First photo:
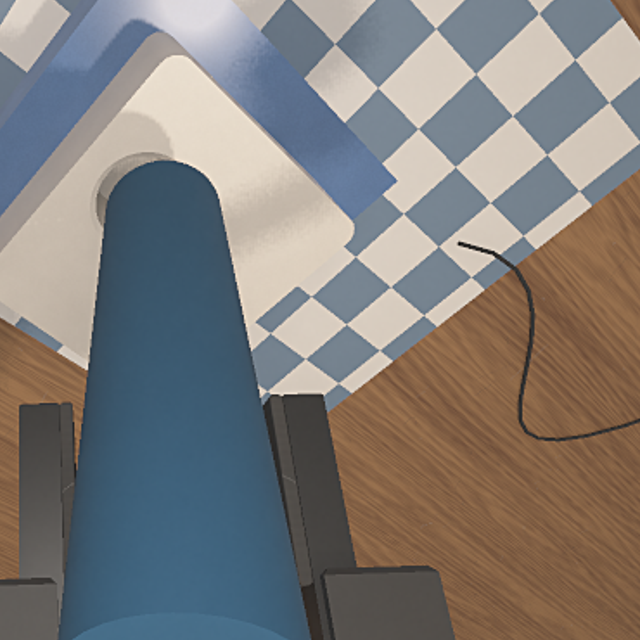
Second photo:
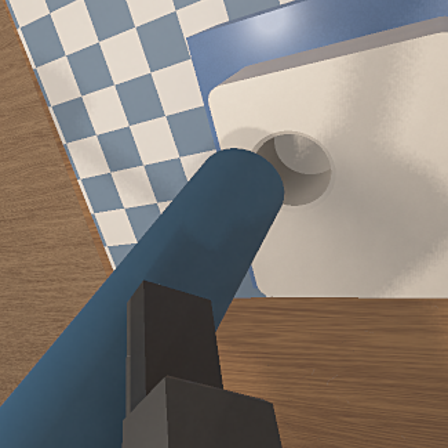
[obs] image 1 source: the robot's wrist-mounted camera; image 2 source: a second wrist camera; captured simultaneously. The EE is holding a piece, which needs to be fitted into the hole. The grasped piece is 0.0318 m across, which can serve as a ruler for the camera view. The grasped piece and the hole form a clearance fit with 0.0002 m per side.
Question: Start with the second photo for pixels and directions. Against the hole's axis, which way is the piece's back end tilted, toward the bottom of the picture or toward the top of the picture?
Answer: Down
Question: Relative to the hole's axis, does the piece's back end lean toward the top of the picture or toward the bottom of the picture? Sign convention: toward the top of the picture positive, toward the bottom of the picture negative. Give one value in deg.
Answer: -7
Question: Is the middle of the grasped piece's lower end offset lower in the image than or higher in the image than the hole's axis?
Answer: Higher
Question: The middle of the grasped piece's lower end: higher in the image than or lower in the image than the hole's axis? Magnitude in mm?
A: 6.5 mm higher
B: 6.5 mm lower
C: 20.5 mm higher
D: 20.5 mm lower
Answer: A
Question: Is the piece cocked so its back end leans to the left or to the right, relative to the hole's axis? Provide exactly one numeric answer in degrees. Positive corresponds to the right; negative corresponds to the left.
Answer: -1
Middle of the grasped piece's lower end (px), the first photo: [162, 215]
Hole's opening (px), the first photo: [143, 205]
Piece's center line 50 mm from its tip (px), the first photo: [166, 317]
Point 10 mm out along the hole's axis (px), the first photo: [146, 217]
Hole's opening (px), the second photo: [289, 172]
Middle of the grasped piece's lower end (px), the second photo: [240, 187]
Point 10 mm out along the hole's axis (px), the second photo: [283, 181]
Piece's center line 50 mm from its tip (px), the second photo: [184, 270]
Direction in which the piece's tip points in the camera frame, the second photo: [0.49, -0.50, 0.71]
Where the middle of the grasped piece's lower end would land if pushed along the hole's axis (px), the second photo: [267, 153]
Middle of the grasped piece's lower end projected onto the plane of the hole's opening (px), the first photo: [147, 170]
